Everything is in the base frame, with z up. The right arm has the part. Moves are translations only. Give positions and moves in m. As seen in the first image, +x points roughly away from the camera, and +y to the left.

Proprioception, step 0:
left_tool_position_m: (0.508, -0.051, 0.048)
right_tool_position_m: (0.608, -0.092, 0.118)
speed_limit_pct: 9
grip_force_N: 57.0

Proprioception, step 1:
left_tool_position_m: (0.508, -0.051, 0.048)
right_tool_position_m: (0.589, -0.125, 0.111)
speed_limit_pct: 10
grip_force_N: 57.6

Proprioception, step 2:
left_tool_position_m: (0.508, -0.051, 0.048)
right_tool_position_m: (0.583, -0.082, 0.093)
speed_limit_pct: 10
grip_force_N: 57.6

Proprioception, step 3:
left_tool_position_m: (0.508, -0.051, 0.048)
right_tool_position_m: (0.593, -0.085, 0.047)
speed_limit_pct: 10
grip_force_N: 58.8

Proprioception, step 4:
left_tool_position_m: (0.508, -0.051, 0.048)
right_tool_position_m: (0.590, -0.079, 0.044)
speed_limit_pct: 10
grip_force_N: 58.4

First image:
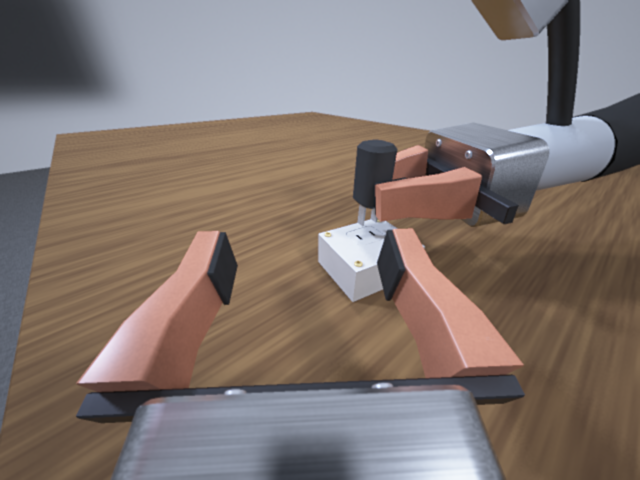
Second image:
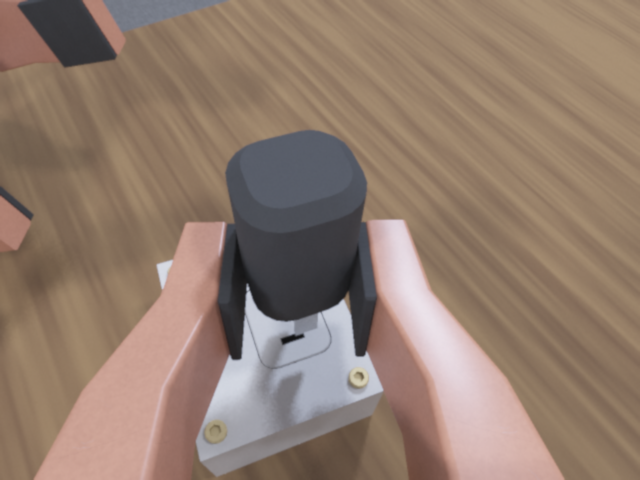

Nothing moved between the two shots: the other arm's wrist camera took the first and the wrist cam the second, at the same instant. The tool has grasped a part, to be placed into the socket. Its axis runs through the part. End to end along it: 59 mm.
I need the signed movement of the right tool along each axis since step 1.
(0.001, 0.046, -0.067)
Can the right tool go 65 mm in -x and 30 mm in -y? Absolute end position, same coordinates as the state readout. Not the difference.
(0.525, -0.109, 0.044)
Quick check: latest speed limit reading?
10%
